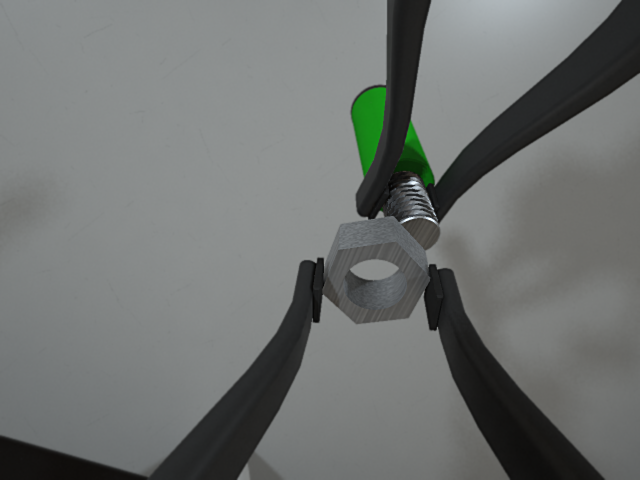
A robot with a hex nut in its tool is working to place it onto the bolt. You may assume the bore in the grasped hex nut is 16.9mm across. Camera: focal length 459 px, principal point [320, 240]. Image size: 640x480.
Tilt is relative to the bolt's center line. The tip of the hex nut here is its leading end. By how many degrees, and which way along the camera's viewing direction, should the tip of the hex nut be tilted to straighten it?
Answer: 11° toward the camera
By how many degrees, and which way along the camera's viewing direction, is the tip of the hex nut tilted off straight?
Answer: 11° away from the camera
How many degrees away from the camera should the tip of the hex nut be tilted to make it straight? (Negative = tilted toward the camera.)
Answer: -11°
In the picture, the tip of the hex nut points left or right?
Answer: right
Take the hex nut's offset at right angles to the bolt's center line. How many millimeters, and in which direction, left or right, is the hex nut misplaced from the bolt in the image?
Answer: 13.4 mm, left
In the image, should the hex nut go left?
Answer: No
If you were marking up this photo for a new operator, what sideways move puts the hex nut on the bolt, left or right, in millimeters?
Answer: Right, 13.4 mm
